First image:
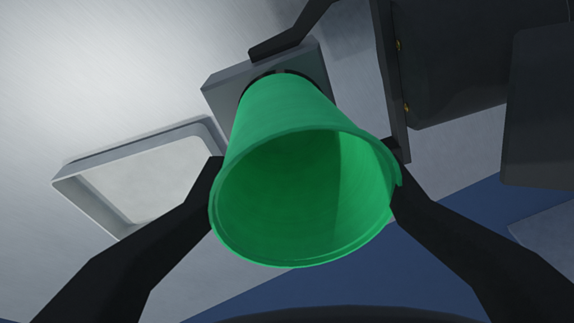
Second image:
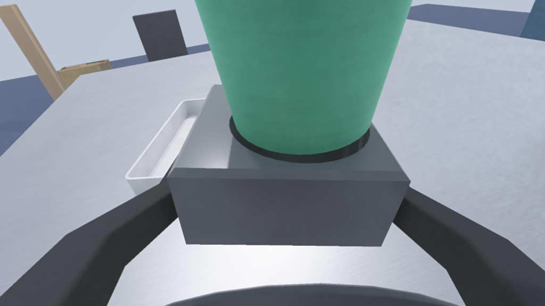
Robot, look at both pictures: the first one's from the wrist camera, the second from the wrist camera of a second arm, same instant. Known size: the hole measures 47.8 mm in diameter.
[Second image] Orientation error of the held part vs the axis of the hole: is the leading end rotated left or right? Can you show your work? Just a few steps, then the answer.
Leading end at (301, 111)
30 mm back along its center line: (300, 13)
If it were straight, that would be at (311, 11)
The difference has a component of 9.8 px left
At about 3.73 px/mm, that's 9.8 / 3.73 = 2.6 mm
Its back end leans asin(2.6 / 30) = 5° that way, so its leading end points right
=> Right
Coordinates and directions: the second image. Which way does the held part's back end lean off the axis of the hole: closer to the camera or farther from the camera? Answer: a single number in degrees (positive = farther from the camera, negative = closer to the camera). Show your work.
If it were straight, the held part would be seen about 64° from end-on
It's seen about 59° from end-on
Its back end leans 64 - 59 = 5° closer to the camera, so its leading end points farther from the camera
=> -5
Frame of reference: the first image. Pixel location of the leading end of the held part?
(281, 117)
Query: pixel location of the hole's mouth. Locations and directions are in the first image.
(282, 115)
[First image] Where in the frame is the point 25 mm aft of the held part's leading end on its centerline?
(288, 142)
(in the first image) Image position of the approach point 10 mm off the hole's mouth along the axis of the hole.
(283, 123)
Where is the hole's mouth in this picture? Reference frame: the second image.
(298, 121)
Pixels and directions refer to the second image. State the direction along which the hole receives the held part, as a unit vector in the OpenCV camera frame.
[-0.02, 0.81, 0.59]
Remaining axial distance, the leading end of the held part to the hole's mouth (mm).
3.5 mm
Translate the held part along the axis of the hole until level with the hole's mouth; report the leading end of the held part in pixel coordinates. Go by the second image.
(300, 120)
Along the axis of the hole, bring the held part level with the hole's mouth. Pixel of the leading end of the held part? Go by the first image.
(281, 114)
